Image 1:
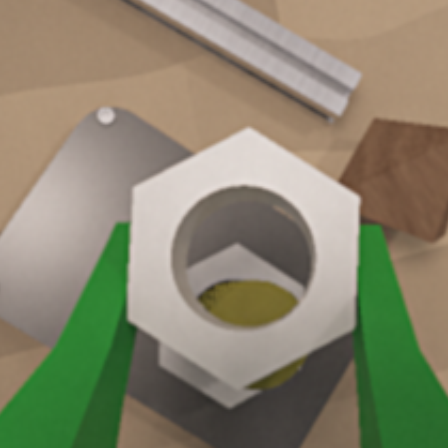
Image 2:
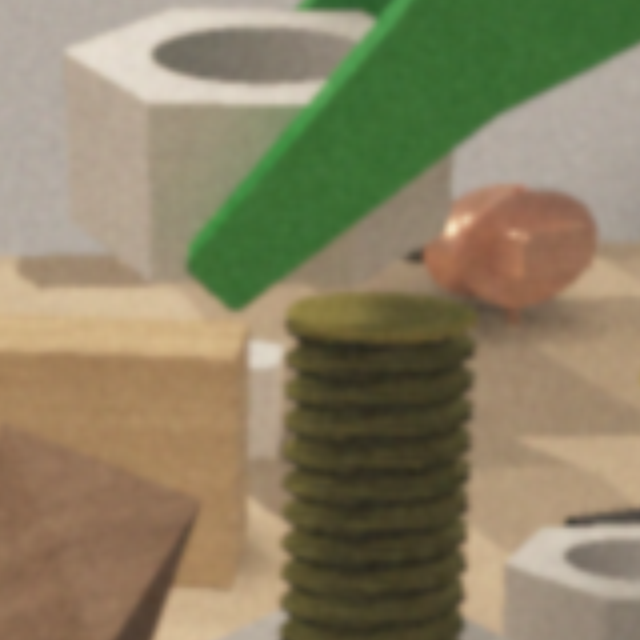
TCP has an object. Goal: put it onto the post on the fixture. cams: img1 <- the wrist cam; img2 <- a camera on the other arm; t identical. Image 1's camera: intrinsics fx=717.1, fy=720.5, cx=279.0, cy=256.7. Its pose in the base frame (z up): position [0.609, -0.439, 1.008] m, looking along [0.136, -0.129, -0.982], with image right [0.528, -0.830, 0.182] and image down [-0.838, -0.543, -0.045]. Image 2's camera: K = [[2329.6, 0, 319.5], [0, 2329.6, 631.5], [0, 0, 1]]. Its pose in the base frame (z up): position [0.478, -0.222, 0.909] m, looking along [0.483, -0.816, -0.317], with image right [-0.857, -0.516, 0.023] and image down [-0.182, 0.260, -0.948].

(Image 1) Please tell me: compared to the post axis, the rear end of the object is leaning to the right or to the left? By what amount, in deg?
11 degrees left

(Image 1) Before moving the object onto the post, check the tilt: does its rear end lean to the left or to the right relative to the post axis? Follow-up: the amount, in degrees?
11 degrees left

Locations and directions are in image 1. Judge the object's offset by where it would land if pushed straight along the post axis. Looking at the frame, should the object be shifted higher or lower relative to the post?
Lower

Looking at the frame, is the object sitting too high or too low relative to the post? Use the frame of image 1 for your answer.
Too high

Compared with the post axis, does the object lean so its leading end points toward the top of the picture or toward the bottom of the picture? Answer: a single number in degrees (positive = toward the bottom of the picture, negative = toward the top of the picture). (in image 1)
+1

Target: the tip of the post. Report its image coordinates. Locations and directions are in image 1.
(258, 335)

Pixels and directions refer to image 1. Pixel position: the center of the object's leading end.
(248, 263)

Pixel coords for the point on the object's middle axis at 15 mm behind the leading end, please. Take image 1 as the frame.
(245, 259)

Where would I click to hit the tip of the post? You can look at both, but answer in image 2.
(381, 307)

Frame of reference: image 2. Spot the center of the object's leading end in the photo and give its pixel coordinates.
(260, 227)

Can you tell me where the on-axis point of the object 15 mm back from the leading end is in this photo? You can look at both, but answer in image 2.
(260, 101)

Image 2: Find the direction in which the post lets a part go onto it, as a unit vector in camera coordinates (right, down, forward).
[-0.02, 0.95, 0.32]

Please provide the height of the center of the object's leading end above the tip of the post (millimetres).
9.8

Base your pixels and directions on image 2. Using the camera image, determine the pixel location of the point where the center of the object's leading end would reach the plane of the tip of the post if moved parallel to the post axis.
(259, 310)

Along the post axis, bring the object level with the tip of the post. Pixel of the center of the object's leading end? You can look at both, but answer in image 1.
(242, 265)

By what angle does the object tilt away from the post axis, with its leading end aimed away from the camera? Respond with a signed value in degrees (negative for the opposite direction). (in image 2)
+11

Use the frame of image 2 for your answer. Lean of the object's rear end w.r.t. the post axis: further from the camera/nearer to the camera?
Nearer

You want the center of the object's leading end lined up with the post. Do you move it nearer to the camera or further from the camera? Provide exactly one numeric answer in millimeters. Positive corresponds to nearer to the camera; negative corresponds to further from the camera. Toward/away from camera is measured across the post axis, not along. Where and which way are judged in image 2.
-3.8

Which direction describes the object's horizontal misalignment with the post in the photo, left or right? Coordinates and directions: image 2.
Left

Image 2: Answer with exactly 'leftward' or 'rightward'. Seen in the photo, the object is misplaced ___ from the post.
leftward
